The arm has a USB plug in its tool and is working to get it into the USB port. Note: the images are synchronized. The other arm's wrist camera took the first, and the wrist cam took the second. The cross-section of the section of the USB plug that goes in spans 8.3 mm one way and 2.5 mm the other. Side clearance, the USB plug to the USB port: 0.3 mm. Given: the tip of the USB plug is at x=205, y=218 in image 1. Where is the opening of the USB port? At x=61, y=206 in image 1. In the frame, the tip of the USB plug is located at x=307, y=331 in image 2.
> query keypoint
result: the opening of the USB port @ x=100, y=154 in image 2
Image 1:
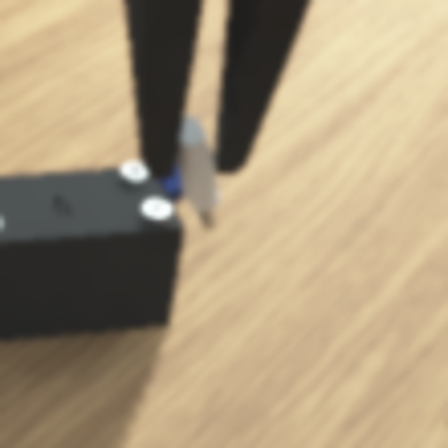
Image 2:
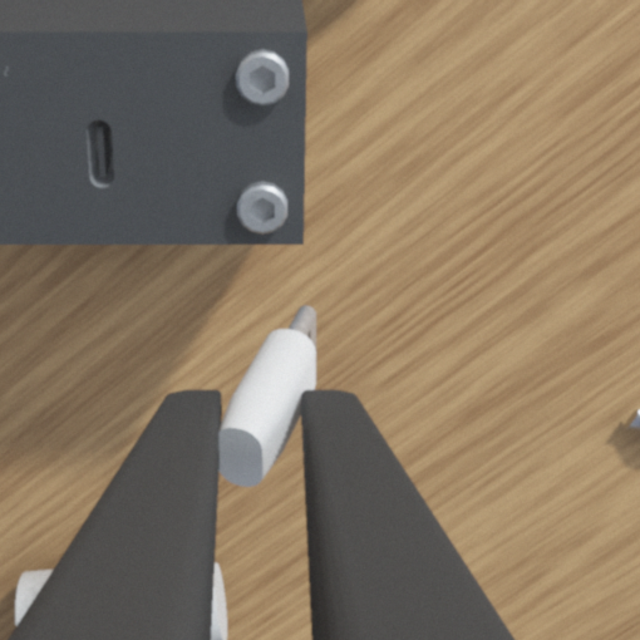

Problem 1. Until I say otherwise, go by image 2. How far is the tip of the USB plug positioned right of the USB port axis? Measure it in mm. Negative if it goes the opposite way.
29.2
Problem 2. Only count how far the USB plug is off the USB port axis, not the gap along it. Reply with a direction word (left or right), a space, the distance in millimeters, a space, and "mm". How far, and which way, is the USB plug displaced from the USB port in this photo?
right 29.2 mm
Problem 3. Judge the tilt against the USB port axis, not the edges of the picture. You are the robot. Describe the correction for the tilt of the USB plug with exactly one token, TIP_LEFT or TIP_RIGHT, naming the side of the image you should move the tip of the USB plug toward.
TIP_LEFT
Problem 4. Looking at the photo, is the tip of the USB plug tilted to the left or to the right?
To the right.
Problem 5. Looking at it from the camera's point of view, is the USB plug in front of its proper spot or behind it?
behind
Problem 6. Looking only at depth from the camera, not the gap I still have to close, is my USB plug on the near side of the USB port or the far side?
It's on the far side.
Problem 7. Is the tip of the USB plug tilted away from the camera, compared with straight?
No
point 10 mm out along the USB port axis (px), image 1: x=65, y=168
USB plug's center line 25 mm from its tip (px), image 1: x=190, y=136
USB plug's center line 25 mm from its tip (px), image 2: x=244, y=449
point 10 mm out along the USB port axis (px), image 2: x=90, y=178
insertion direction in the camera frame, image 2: [0.00, -0.44, 0.90]
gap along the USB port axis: 8.0 mm
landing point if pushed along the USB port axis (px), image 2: x=305, y=306
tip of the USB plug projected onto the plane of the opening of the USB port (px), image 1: x=200, y=248
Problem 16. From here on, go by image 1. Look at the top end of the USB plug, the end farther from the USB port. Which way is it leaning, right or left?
Left
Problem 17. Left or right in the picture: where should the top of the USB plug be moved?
Right
